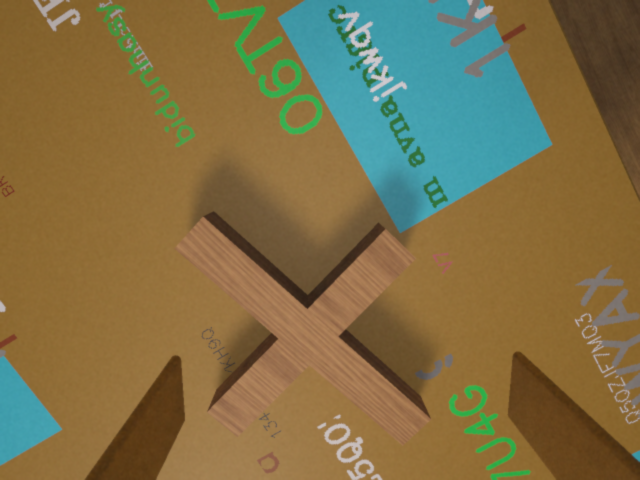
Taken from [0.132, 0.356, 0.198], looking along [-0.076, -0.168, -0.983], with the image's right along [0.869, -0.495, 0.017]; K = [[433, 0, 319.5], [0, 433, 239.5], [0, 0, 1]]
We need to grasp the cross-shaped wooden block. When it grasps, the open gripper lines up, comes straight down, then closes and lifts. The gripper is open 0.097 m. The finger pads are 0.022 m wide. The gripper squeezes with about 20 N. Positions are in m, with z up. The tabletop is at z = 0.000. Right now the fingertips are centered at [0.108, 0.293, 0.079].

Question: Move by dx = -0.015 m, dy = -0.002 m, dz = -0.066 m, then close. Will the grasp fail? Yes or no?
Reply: No

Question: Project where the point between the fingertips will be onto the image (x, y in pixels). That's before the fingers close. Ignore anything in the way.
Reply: [308, 328]

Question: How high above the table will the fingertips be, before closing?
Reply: 0.013 m

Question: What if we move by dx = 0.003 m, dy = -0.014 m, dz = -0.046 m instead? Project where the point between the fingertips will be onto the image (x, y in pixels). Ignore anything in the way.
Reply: [360, 351]

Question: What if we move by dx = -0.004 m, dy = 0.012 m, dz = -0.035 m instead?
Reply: [315, 318]
